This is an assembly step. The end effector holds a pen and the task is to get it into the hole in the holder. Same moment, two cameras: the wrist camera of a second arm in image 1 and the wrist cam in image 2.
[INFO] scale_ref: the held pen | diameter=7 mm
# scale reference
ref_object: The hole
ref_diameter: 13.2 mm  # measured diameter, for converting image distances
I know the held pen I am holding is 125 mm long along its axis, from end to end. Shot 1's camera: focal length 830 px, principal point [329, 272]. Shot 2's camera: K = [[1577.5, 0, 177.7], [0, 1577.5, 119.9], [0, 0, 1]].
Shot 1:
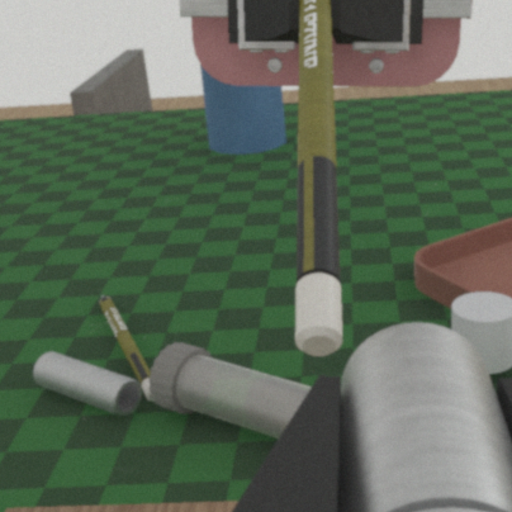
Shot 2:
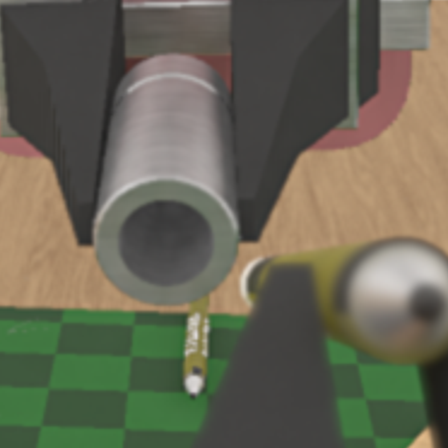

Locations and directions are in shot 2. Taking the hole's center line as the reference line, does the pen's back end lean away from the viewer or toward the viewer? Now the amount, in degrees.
toward, 27°
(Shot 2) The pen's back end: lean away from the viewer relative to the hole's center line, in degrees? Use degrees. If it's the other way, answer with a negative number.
-27
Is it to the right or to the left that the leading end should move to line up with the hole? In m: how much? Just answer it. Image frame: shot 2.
left, 0.0133 m
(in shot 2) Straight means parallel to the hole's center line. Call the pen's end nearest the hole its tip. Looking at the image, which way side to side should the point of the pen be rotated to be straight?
Right
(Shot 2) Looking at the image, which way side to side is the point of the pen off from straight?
Left
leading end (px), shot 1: [319, 346]
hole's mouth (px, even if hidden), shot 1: [414, 389]
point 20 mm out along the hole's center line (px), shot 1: [405, 328]
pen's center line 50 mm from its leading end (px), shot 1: [316, 135]
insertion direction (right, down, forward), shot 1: [-0.02, 0.34, -0.94]
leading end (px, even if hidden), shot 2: [267, 285]
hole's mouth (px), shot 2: [166, 243]
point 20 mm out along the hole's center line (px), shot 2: [162, 315]
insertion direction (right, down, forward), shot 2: [0.02, -0.37, 0.93]
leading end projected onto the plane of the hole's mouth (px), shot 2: [264, 240]
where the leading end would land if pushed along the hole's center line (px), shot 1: [315, 387]
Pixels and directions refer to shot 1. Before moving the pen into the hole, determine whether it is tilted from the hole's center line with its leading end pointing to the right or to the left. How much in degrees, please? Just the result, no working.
right, 1°
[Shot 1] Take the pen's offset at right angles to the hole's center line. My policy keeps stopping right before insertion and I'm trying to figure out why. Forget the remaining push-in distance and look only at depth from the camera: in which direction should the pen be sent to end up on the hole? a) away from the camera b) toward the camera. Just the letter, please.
a
